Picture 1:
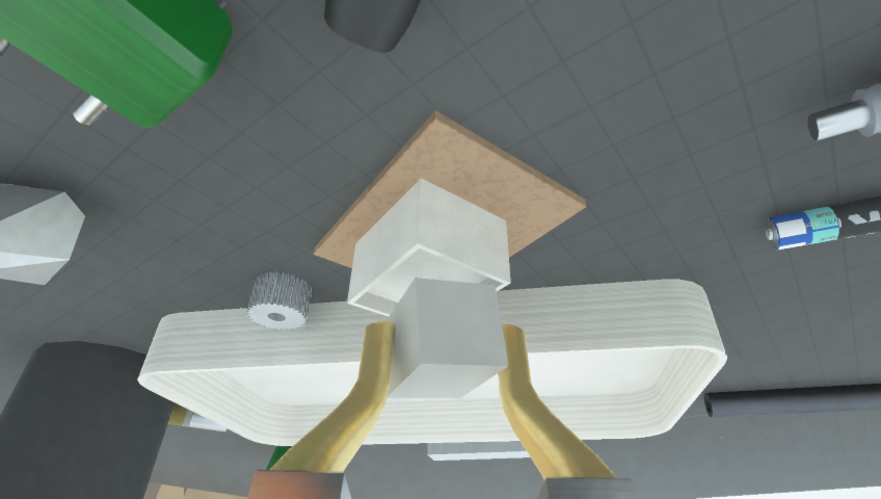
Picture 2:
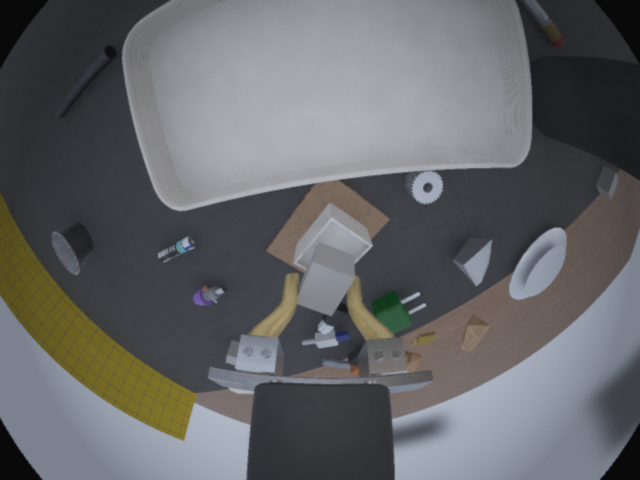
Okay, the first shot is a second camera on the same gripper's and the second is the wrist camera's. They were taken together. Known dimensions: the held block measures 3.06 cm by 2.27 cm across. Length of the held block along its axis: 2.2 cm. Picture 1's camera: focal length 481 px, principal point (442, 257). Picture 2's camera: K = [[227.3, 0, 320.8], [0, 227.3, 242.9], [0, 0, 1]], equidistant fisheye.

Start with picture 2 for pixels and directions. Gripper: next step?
Swing the held block's rear end 5.8 deg to the right and 4.7 deg away from the viewer, pivoting on its leading end. Twist it 15.2 deg clockwise, as seen from its rear end. Move the held block 4 mm to the right and 5 mm toward the viewer. Then guide it straight in.
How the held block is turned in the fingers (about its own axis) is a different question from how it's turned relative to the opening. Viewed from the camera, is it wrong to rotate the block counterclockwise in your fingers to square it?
No
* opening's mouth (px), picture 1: (425, 293)
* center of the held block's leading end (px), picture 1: (436, 305)
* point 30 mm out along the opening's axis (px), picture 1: (421, 391)
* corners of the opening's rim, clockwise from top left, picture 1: (353, 302), (419, 248), (503, 283), (430, 328)
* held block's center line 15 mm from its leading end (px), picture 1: (440, 356)
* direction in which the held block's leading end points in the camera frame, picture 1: [-0.09, -0.87, 0.49]
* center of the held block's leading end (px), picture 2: (326, 268)
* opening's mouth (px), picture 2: (332, 254)
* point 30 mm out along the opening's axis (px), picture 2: (334, 288)
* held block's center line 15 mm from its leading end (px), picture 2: (324, 283)
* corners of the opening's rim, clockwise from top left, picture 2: (331, 220), (369, 246), (332, 283), (296, 262)
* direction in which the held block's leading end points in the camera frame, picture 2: [0.11, -0.46, 0.88]
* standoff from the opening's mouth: 7 mm
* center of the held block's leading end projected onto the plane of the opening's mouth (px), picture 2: (326, 261)
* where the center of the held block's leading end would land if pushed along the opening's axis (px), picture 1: (436, 284)
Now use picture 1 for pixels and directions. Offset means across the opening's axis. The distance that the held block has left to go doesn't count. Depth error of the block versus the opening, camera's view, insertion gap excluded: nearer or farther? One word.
nearer
